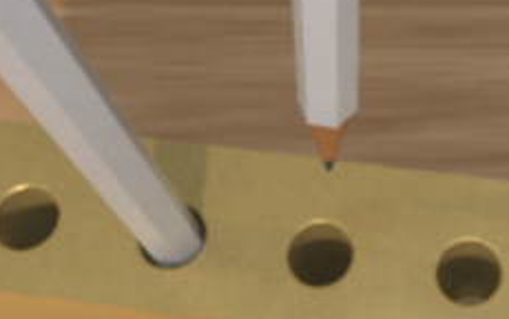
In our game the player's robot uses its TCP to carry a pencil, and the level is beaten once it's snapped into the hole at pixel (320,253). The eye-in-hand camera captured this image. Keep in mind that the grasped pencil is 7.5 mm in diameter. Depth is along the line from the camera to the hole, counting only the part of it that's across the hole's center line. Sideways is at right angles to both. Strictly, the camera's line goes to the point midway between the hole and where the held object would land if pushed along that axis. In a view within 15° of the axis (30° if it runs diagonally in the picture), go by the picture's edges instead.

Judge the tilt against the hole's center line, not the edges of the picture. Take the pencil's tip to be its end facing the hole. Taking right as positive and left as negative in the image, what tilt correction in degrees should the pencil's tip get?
8°

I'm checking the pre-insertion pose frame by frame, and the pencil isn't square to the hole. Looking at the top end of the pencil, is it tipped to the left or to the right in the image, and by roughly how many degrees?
To the right, about 8°

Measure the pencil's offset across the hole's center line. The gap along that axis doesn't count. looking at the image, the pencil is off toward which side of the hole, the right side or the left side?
the right side

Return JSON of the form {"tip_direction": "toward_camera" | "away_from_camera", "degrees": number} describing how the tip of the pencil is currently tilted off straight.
{"tip_direction": "toward_camera", "degrees": 7}

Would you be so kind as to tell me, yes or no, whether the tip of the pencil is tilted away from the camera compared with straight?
No

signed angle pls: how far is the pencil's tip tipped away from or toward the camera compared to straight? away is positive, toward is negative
-7°

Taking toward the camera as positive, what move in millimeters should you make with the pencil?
8.0 mm

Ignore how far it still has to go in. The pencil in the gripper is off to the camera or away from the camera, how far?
Away from the camera, 8.0 mm.
